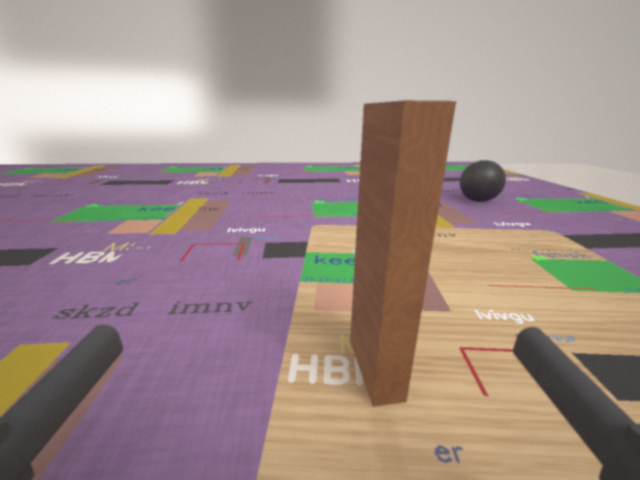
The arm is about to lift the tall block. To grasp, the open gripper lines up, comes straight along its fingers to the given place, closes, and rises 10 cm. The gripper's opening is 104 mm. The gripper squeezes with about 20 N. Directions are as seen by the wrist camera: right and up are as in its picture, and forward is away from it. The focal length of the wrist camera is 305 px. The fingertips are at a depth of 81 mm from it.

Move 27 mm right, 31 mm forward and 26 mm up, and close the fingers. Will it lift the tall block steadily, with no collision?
Yes.
